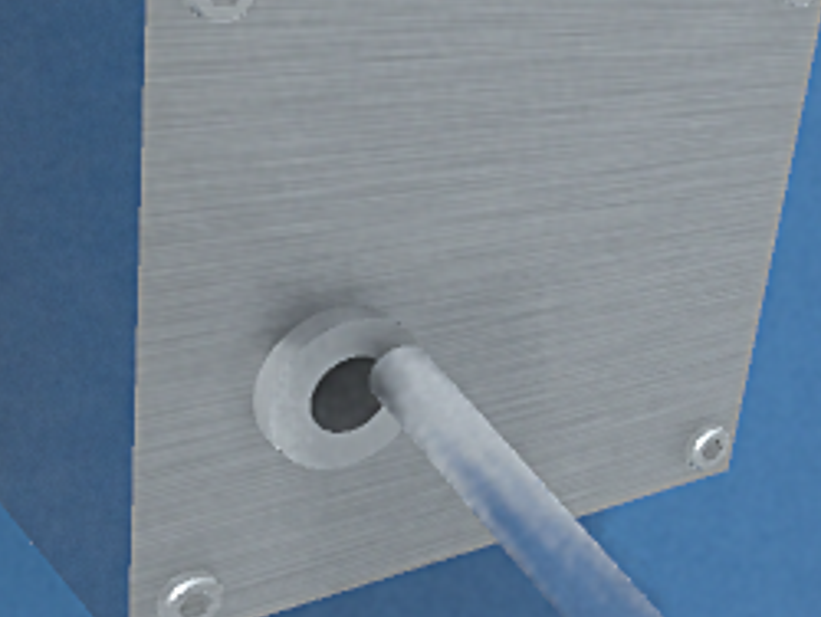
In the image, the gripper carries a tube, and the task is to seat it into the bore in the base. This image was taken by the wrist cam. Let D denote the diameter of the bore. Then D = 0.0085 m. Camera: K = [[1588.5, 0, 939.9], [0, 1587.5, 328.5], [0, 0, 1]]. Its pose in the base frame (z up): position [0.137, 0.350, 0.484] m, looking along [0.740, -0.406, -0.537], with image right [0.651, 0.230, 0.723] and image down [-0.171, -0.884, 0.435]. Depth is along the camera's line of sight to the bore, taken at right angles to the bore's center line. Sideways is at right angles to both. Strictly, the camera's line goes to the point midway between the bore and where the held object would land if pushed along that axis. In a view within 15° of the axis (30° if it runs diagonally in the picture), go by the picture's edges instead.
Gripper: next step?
Swing the tube's rear end 6° toward the top of the picture, pivoting on its leading end. Shift the tube 4.6 mm toward the bottom of the picture and 1.3 mm toward the viewer. Then push it straight in.
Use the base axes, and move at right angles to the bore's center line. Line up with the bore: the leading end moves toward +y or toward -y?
-y
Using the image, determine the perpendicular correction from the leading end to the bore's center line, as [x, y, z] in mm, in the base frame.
[-4.2, -2.3, 0.0]
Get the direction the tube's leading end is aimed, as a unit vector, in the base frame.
[0.07, 0.09, -0.99]
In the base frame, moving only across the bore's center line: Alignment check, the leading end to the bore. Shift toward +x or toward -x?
-x
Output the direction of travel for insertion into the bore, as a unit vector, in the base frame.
[0.00, 0.00, -1.00]
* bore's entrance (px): (350, 394)
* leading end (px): (399, 373)
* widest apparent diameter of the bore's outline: 90 px
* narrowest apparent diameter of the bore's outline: 65 px
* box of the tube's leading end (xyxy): [368, 345, 429, 399]
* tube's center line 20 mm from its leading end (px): (500, 488)
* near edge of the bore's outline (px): (325, 373)
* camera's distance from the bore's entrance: 16.7 cm
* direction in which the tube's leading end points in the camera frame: [-0.65, -0.52, 0.55]
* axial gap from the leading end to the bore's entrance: 1.5 mm
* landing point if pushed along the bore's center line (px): (391, 366)
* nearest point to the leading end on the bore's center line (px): (358, 401)
